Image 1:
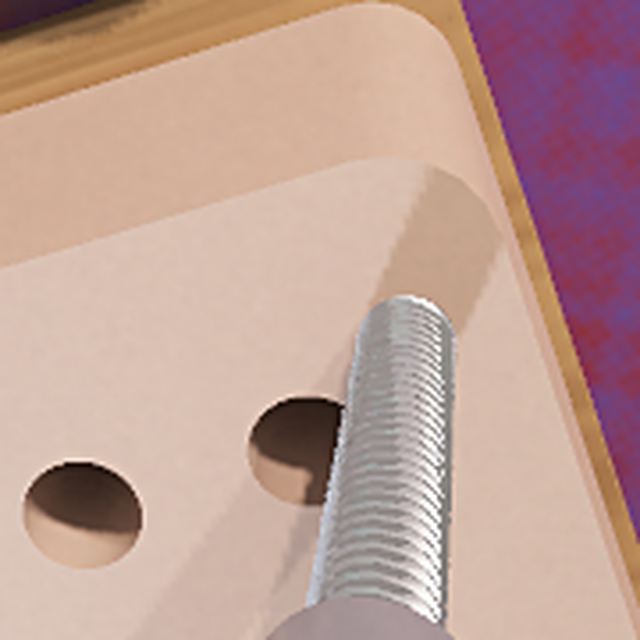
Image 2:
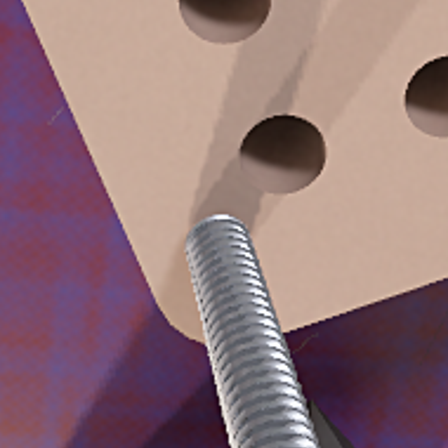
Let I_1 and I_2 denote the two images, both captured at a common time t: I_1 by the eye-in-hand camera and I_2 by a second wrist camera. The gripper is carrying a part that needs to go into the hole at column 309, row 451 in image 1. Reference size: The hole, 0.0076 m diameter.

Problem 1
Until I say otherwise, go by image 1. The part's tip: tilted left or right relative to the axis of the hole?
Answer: Right
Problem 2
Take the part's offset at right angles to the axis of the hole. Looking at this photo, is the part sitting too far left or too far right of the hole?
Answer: It's sitting too far right.
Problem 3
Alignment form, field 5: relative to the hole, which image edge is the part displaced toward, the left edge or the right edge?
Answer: Right edge
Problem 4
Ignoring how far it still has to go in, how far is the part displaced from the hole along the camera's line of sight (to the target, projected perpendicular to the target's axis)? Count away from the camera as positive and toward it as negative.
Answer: -7.5 mm
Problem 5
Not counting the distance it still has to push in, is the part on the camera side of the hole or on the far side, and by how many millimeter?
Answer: On the camera side, 7.5 mm.
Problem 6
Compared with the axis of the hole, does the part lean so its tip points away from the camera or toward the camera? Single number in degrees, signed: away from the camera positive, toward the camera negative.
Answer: 5
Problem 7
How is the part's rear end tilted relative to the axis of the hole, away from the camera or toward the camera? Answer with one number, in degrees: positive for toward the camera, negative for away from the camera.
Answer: 5
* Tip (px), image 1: (407, 340)
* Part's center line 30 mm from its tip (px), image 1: (378, 590)
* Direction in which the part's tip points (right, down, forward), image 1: [0.16, -0.18, 0.97]
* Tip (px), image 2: (217, 240)
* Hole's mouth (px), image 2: (282, 155)
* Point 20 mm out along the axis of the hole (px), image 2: (316, 276)
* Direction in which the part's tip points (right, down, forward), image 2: [-0.15, -0.45, 0.88]
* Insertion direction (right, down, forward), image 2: [-0.06, -0.38, 0.92]
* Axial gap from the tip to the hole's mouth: 0.5 mm
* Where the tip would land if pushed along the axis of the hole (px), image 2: (216, 237)
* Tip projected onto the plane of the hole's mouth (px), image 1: (406, 336)
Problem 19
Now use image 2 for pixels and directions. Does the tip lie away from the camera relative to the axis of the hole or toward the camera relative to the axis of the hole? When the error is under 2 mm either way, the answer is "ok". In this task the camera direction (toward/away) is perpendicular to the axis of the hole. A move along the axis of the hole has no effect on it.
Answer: Away
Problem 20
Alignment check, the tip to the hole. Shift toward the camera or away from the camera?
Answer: Toward
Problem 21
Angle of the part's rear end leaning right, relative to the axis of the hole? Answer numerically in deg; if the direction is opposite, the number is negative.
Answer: 4
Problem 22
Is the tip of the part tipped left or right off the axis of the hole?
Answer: Left
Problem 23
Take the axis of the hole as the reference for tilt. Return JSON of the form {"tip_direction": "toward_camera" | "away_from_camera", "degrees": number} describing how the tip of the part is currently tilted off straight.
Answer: {"tip_direction": "toward_camera", "degrees": 6}
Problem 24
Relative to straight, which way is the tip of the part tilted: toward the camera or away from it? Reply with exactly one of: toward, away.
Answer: toward
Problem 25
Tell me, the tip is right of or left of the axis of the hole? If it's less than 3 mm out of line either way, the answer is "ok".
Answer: Left
